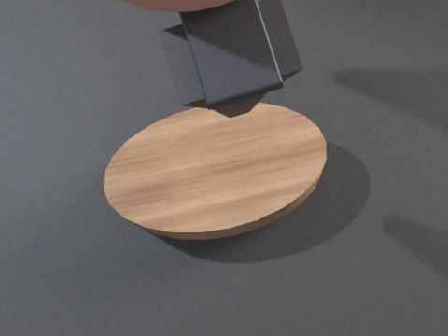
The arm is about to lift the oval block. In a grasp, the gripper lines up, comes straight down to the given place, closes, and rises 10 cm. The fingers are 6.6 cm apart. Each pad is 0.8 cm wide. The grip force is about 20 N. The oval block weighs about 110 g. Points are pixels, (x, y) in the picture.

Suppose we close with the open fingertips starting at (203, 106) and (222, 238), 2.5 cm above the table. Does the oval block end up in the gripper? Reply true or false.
true
